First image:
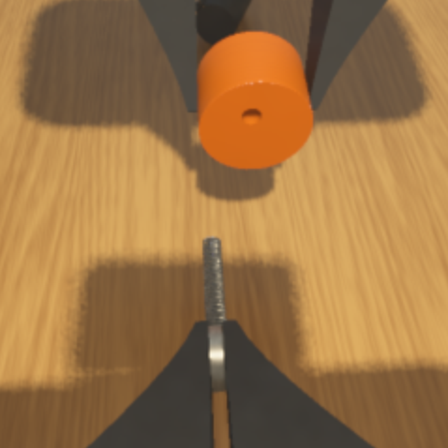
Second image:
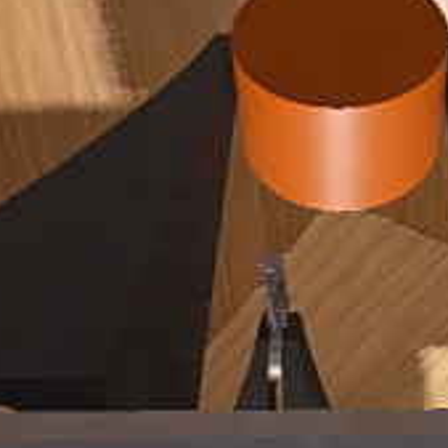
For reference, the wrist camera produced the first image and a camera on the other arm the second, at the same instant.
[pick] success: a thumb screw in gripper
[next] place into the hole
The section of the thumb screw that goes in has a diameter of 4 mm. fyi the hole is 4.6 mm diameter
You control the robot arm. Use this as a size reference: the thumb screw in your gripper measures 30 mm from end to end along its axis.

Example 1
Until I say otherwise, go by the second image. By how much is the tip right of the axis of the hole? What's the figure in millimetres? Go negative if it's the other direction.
-9.9

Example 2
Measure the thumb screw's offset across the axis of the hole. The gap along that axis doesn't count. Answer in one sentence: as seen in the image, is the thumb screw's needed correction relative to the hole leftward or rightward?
Its needed correction is rightward.

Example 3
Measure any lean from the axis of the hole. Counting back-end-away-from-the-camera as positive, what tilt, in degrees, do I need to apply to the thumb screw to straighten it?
-2 degrees

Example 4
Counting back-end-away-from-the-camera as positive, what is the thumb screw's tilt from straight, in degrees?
2 degrees
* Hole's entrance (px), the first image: (251, 116)
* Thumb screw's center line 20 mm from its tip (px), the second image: (278, 322)
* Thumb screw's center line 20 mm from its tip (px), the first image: (216, 332)

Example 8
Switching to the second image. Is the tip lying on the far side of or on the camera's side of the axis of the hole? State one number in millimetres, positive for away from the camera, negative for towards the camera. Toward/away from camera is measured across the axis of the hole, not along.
5.7

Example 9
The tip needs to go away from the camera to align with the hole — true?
No
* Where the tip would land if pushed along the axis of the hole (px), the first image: (205, 132)
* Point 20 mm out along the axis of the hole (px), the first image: (259, 183)
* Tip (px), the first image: (211, 241)
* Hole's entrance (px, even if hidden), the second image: (332, 151)
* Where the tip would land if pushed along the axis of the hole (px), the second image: (256, 126)
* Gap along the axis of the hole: 31.1 mm
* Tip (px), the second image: (271, 259)
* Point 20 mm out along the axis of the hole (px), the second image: (334, 242)
